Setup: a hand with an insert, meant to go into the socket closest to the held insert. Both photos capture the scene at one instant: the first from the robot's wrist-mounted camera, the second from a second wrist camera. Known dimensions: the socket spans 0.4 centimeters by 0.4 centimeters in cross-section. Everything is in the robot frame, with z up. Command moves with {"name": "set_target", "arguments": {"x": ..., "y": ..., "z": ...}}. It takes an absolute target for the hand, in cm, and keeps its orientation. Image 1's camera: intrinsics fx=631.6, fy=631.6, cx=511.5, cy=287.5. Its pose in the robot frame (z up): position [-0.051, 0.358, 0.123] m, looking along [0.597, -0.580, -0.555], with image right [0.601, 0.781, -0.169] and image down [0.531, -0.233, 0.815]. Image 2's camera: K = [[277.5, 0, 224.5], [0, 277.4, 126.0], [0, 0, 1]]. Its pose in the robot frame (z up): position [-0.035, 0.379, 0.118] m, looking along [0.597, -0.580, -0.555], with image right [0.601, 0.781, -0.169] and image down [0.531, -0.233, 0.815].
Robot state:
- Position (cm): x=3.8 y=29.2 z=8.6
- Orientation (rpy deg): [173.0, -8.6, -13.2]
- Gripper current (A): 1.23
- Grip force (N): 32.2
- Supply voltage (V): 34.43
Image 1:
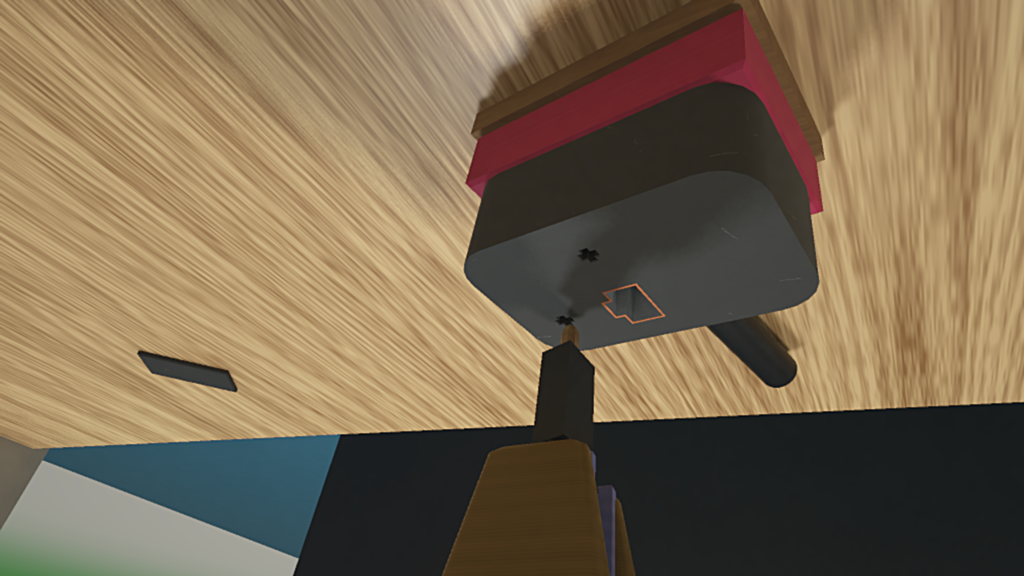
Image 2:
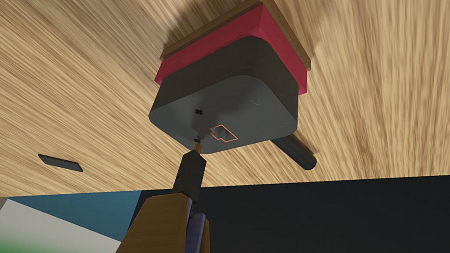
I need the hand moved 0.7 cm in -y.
{"name": "set_target", "arguments": {"x": 3.8, "y": 28.5, "z": 8.6}}

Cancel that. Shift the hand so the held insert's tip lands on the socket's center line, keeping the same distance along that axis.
{"name": "set_target", "arguments": {"x": 3.8, "y": 29.0, "z": 8.6}}
